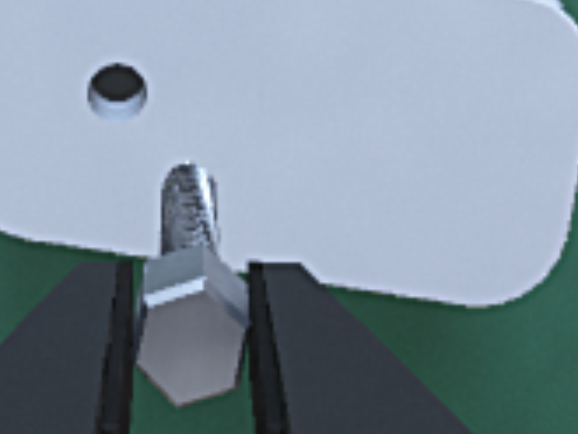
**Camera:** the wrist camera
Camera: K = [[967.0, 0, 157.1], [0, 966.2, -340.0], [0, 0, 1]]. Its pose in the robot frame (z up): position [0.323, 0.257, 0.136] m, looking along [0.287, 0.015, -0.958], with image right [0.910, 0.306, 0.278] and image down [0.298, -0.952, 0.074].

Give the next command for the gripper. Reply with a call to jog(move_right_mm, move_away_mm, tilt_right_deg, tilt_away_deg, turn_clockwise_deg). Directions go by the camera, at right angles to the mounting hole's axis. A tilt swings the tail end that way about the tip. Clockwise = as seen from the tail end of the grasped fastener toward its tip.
jog(-7.9, -5.0, 3, 5, 0)
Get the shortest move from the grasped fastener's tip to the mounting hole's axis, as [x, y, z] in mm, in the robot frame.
[-8.8, 2.0, -2.2]
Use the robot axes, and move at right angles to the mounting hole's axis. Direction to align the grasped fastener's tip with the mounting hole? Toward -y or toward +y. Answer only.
+y
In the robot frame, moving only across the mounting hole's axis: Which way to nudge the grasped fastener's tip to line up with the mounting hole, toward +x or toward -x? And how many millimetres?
-x, 8.8 mm
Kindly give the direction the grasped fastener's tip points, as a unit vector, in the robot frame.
[0.33, -0.03, -0.94]
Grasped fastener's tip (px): [188, 188]
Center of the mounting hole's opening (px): [117, 93]
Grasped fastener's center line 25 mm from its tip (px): [190, 333]
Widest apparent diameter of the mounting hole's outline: 60 px
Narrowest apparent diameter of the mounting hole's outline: 59 px
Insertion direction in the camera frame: [-0.03, -0.03, 1.00]
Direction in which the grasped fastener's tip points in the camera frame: [0.03, 0.06, 1.00]
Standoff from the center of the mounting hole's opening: 12.6 mm
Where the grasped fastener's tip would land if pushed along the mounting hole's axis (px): [182, 129]
